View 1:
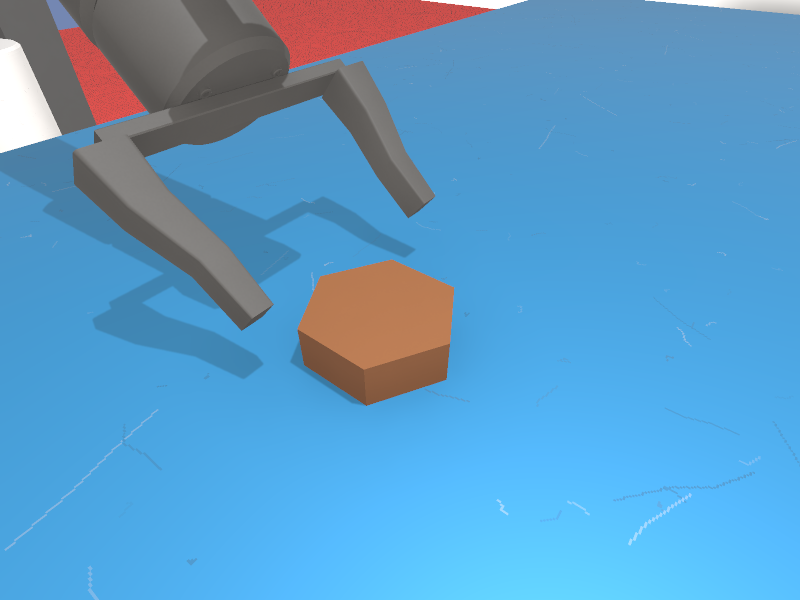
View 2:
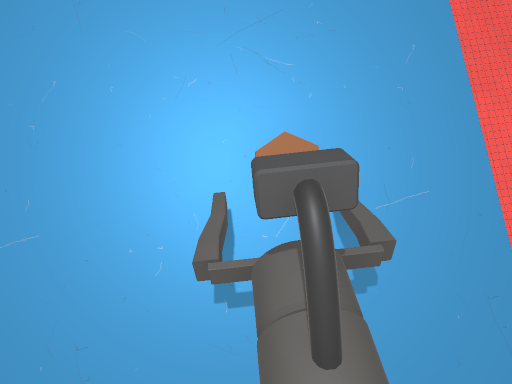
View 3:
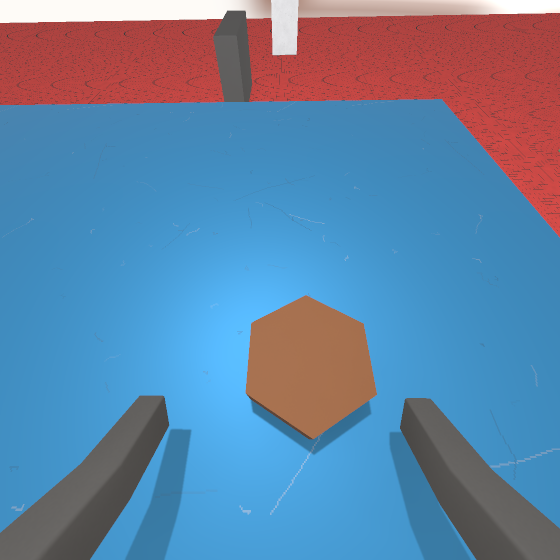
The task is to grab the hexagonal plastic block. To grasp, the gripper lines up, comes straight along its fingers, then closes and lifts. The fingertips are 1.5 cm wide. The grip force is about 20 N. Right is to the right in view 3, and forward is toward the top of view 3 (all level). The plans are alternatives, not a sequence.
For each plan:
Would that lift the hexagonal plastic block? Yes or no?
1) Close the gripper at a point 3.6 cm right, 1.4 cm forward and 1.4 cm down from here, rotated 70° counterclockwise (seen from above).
No
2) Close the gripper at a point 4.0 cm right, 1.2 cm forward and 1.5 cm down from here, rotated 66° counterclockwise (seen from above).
No
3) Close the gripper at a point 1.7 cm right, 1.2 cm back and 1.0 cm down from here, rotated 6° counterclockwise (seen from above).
No
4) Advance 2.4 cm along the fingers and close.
Yes
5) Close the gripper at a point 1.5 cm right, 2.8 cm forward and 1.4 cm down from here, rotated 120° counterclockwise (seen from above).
Yes
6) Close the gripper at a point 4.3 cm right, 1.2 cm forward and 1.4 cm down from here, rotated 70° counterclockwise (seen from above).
No
